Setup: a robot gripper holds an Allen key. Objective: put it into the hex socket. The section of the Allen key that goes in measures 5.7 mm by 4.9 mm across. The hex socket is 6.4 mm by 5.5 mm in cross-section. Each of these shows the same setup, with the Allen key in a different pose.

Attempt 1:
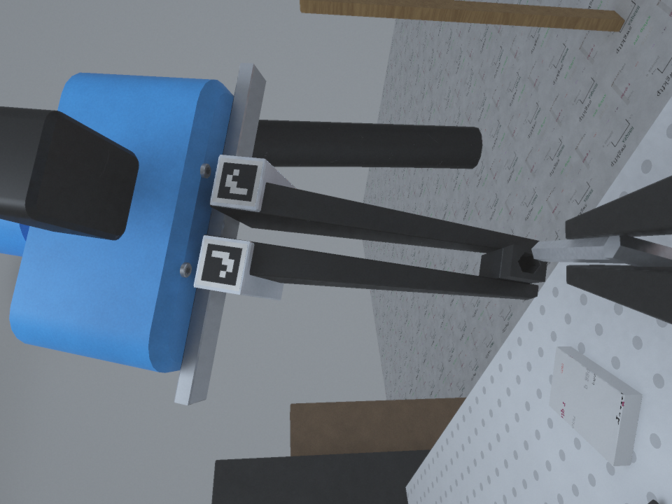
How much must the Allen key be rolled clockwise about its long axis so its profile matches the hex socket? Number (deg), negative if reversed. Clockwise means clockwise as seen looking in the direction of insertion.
-6
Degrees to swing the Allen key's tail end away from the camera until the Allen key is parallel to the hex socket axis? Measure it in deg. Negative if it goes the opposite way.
2
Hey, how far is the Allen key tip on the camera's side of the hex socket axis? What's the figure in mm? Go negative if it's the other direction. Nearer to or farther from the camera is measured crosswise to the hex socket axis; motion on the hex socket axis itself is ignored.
-3
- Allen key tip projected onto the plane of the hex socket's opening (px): [535, 252]

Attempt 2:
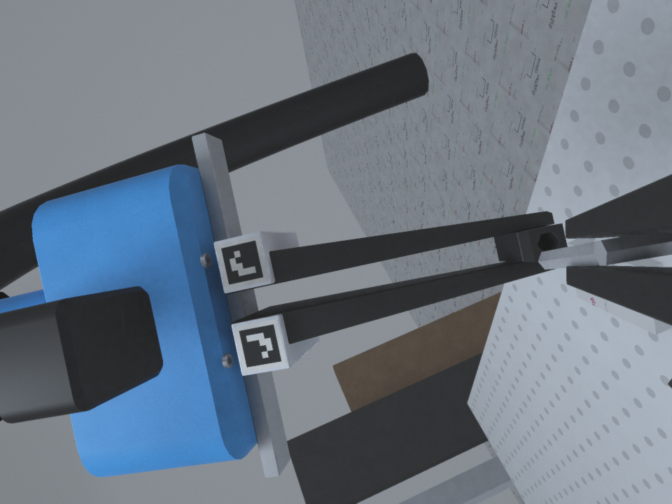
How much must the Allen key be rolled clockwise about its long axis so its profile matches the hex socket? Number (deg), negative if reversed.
-3
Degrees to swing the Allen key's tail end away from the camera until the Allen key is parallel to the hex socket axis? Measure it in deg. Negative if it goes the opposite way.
7
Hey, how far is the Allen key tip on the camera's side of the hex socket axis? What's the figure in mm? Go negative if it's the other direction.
2
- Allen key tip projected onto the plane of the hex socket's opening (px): [541, 259]

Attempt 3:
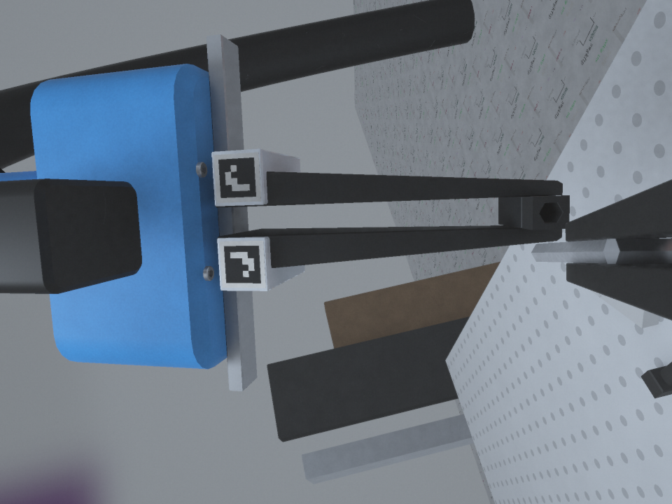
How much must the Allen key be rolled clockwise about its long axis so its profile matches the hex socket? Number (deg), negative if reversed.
-2
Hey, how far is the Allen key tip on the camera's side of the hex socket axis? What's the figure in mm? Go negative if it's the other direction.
1
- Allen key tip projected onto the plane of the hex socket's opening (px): [540, 252]

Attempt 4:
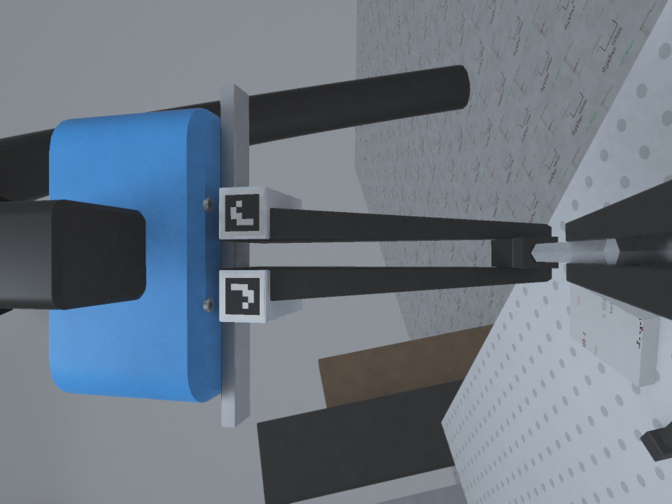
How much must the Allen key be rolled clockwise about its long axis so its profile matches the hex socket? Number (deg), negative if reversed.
1
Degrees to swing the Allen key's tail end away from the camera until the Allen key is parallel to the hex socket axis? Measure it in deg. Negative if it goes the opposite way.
0
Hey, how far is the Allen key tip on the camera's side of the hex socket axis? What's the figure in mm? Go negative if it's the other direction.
2
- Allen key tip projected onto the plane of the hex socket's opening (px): [532, 252]

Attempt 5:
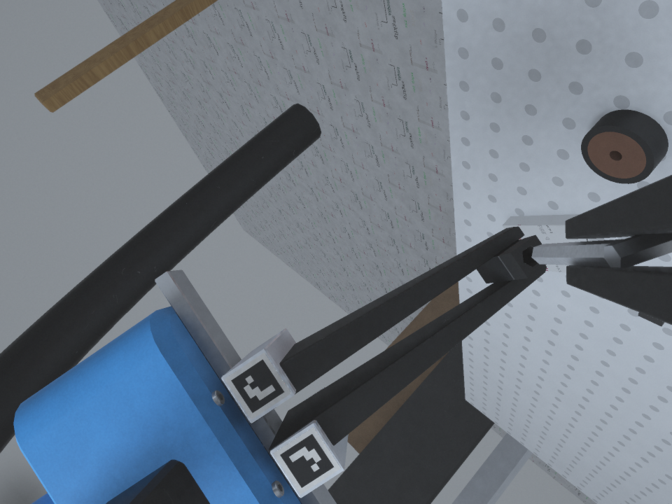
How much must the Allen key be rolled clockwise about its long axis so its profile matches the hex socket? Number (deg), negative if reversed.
-15
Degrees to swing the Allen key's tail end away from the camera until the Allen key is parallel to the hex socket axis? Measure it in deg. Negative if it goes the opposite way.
9
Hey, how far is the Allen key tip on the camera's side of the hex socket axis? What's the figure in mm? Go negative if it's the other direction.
4
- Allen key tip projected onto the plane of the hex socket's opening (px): [519, 258]

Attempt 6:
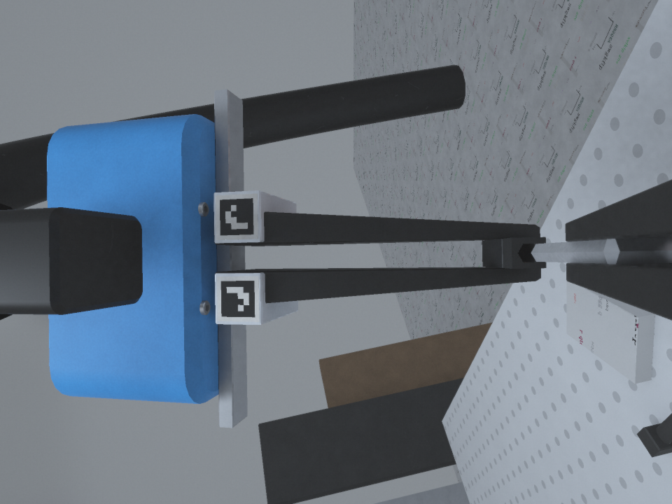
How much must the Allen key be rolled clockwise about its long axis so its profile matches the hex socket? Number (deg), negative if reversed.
0
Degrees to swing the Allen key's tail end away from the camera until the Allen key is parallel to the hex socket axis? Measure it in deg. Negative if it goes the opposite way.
0
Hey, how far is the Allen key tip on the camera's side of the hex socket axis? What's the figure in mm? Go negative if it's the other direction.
0
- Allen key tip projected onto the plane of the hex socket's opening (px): [528, 252]

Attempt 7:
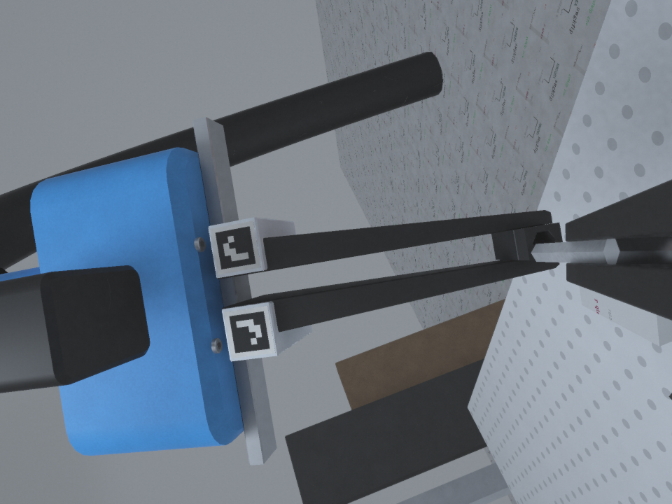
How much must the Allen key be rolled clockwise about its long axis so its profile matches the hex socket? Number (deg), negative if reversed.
-9
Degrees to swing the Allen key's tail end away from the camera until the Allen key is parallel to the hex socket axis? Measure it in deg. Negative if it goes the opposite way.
0
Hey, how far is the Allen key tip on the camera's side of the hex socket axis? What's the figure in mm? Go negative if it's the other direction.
2
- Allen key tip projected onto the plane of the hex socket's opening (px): [538, 252]

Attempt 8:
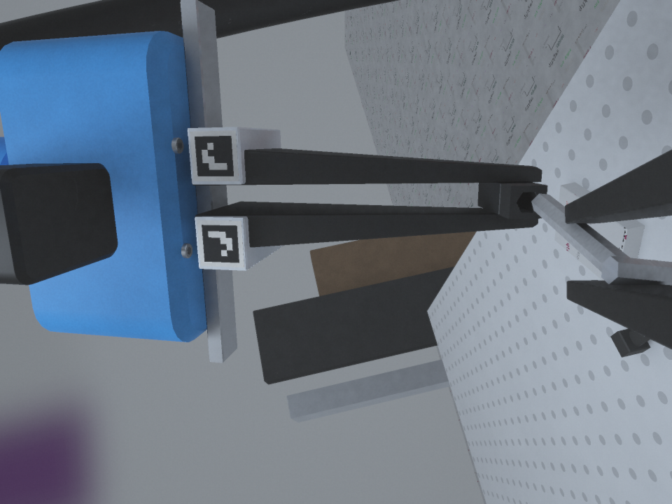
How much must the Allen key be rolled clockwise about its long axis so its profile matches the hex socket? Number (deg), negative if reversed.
-8
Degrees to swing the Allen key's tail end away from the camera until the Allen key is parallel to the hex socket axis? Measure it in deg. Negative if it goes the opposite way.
-5
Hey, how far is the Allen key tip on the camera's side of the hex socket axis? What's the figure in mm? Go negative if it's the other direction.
-3
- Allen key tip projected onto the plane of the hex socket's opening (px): [538, 201]
